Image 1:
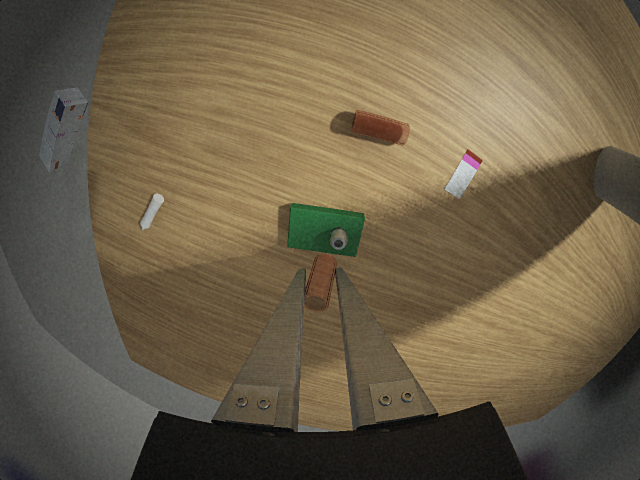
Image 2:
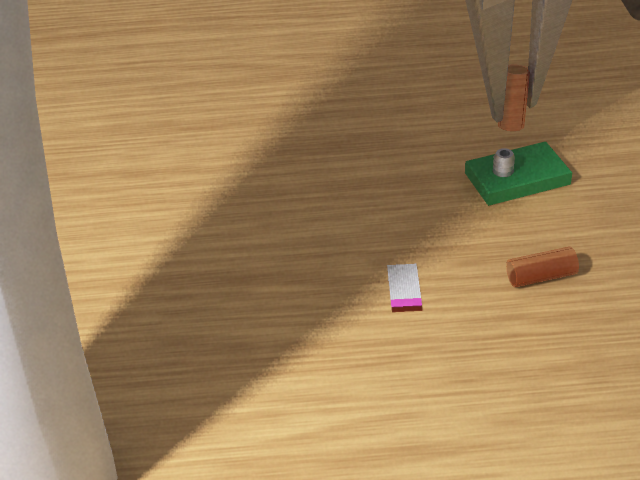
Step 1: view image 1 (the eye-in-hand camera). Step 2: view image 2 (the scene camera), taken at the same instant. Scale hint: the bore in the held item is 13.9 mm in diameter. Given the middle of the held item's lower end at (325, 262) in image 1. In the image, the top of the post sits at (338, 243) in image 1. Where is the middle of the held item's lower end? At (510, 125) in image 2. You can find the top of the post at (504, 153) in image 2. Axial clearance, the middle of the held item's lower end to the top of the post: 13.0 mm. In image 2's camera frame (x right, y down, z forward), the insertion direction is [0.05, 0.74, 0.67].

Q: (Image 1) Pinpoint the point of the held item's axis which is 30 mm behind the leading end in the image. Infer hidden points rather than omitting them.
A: (317, 293)
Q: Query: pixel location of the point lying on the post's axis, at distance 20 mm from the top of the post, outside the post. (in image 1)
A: (338, 258)
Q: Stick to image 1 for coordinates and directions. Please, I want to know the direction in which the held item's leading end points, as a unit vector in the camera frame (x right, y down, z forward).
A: [0.18, -0.60, 0.78]
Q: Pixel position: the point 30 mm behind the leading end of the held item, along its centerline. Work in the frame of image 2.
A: (515, 81)
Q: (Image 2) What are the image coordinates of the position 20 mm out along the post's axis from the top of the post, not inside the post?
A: (506, 127)
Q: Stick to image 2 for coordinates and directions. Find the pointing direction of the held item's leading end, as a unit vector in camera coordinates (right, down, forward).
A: [0.01, 0.85, 0.53]
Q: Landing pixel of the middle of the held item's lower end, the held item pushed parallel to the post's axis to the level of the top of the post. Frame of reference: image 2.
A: (509, 142)
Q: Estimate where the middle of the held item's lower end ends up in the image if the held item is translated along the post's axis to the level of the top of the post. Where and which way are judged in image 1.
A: (326, 252)
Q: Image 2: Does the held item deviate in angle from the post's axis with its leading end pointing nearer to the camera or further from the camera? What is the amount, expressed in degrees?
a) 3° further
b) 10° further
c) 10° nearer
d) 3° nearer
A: c
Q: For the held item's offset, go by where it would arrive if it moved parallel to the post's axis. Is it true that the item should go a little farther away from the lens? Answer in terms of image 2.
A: No
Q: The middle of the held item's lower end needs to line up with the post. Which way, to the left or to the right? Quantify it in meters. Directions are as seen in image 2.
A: left, 0.0025 m
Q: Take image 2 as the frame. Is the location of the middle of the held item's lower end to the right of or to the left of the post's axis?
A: right
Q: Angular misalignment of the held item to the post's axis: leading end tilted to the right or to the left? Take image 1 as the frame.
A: right
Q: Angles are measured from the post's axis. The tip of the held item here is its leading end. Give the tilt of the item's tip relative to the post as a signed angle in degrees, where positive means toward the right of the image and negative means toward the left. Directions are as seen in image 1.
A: +6°
